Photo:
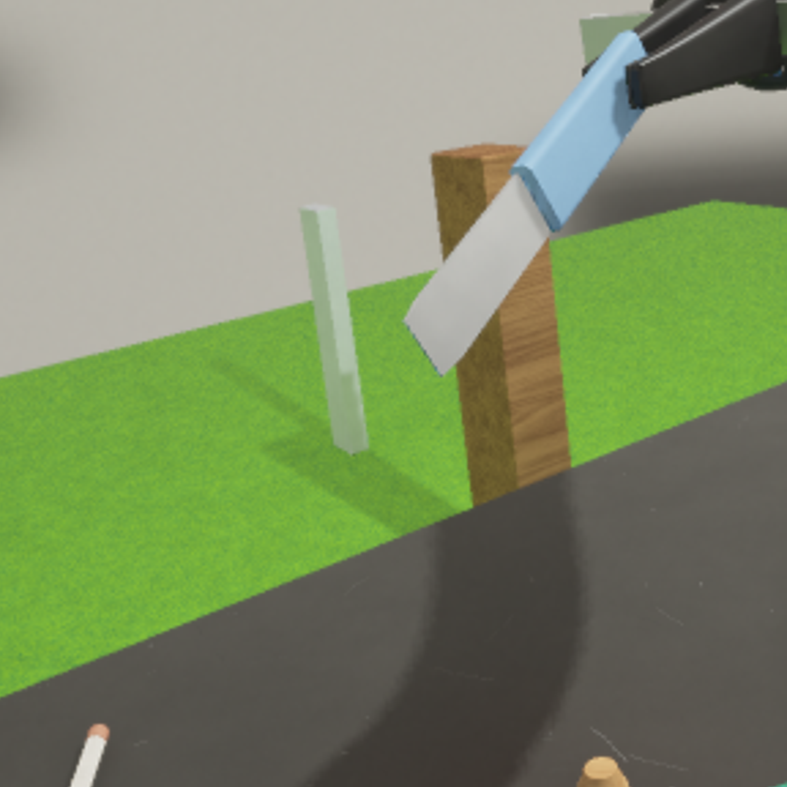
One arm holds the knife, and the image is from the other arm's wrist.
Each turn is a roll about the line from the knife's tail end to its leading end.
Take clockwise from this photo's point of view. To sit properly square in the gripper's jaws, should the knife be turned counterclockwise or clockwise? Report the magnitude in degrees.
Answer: 8 degrees clockwise
